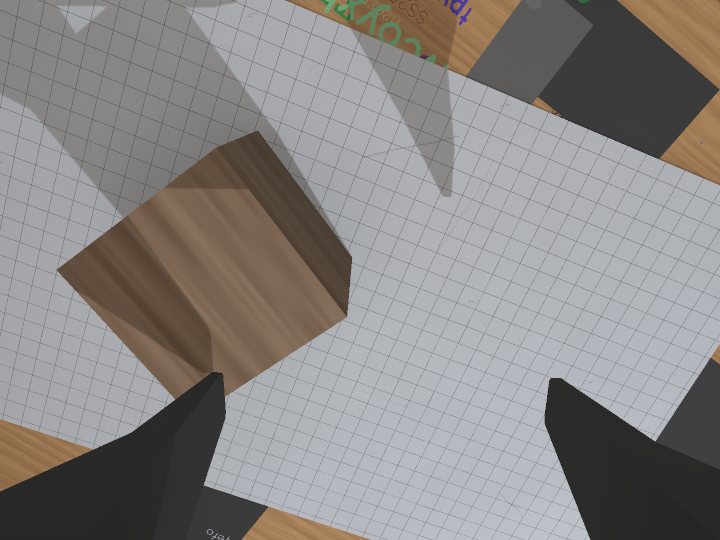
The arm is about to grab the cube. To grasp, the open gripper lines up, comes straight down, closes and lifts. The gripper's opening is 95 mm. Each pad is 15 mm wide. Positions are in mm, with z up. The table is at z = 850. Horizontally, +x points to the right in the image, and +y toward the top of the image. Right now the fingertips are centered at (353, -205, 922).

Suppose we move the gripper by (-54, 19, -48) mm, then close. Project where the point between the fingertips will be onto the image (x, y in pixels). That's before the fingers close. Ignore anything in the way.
(233, 282)

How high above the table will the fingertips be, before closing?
24 mm

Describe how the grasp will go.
It's held firmly, and lifts cleanly.
